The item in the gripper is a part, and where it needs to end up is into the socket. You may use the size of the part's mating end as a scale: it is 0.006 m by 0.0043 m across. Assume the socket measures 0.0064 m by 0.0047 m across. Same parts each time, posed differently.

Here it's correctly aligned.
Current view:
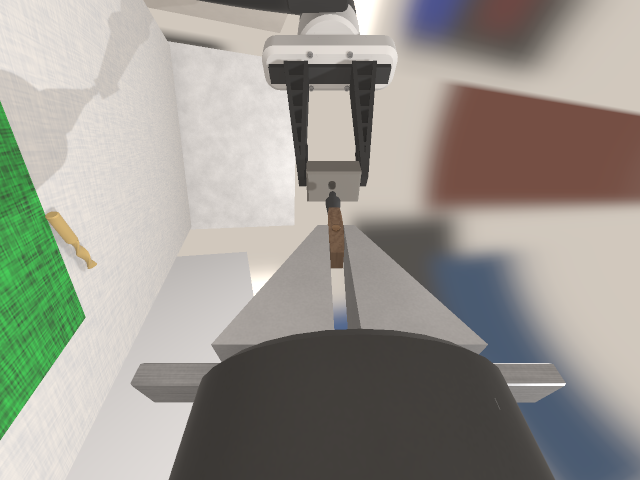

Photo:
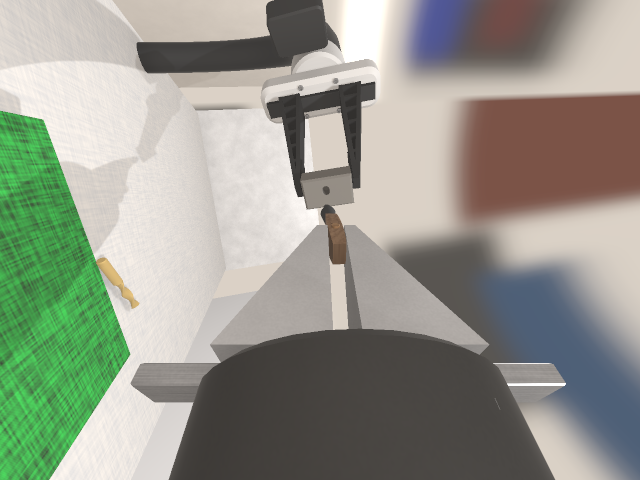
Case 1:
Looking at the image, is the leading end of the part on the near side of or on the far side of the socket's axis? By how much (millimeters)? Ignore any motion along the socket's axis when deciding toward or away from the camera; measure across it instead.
3 mm to the far side

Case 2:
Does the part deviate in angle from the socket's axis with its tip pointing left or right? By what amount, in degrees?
6 degrees left

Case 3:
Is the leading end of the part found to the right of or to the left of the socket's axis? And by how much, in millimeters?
0 mm
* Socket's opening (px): (326, 190)
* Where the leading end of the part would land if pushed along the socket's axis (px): (326, 194)

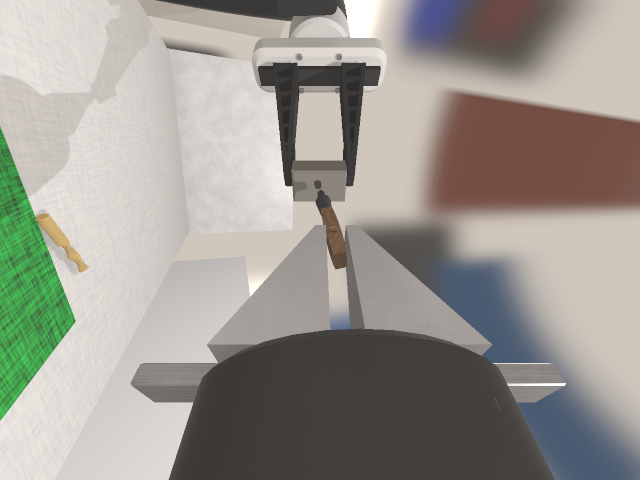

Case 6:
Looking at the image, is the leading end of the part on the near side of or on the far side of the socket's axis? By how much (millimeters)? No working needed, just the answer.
0 mm

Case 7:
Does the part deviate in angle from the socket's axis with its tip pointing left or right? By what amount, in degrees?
9 degrees left

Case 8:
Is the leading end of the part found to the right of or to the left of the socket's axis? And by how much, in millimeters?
2 mm right
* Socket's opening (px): (317, 185)
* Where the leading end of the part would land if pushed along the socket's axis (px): (320, 185)

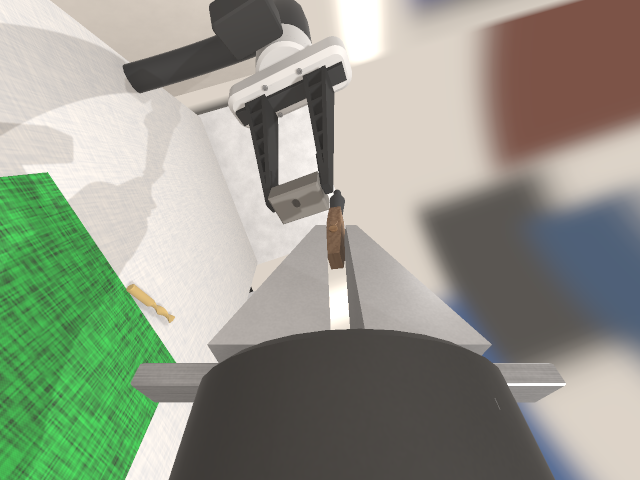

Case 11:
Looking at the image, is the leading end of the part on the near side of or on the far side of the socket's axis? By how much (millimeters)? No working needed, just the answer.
12 mm to the near side

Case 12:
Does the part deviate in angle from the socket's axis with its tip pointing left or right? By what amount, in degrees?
3 degrees right

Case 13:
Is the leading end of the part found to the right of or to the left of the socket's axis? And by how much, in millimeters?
26 mm right
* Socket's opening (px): (296, 203)
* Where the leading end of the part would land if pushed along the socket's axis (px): (337, 188)
